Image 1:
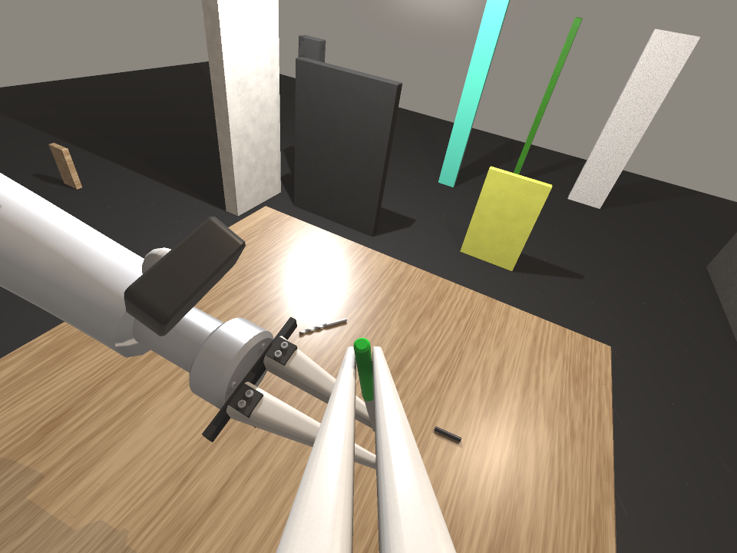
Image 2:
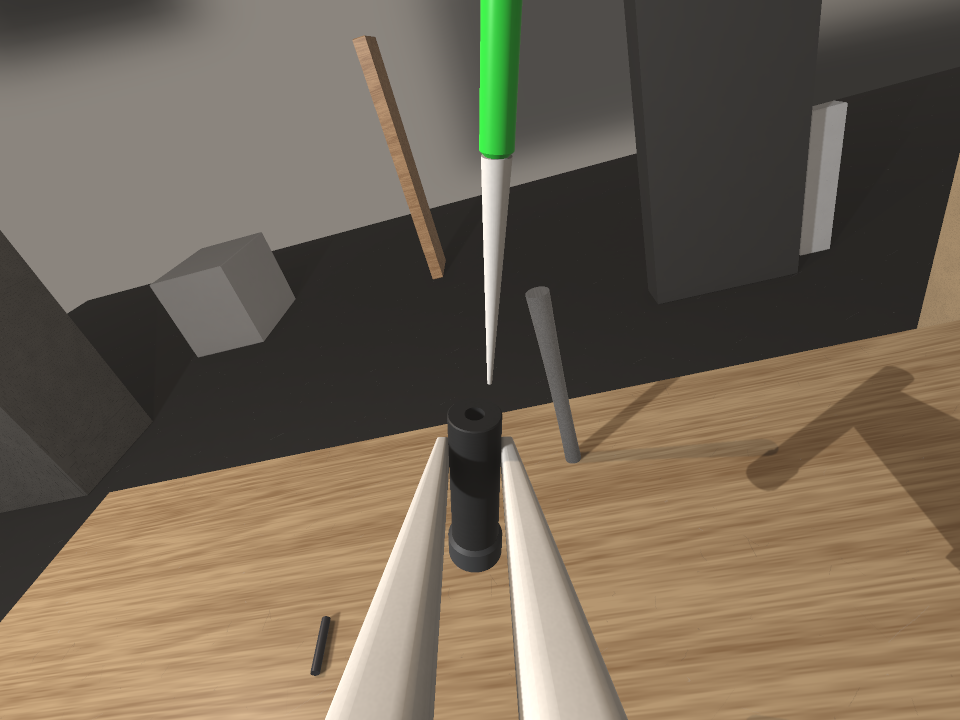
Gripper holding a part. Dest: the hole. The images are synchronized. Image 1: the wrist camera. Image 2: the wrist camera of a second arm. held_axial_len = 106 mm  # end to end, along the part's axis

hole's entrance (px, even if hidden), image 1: x=399, y=448
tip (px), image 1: x=373, y=430
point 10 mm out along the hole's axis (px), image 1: x=401, y=444
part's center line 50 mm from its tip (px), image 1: x=369, y=399
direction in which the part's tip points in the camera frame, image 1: [0.06, 0.63, 0.77]
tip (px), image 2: x=489, y=383
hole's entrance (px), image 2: x=474, y=413
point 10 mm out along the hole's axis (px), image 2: x=474, y=387
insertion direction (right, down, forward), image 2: [0.00, 0.84, 0.54]
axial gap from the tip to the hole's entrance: 24.2 mm
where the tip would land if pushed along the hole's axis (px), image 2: x=488, y=453
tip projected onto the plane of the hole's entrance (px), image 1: x=373, y=441
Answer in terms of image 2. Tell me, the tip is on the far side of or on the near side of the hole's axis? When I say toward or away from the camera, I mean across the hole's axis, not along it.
near side
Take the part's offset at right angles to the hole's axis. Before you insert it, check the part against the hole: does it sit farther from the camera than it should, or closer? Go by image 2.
Closer
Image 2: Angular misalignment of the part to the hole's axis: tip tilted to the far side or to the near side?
far side
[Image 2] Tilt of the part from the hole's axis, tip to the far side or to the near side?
far side
